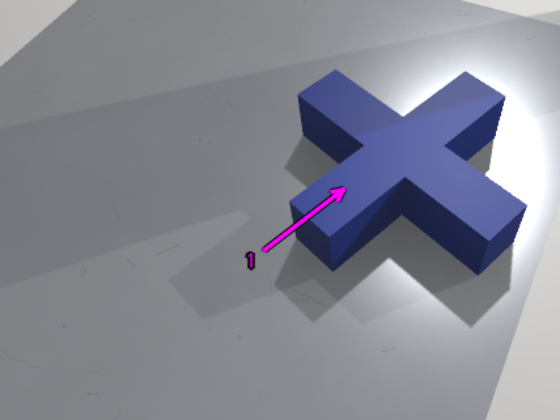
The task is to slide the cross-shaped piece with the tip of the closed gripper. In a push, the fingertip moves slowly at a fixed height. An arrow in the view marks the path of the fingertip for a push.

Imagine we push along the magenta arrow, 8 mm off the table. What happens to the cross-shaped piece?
It slides, and turns clockwise by about 10° (seen from above).
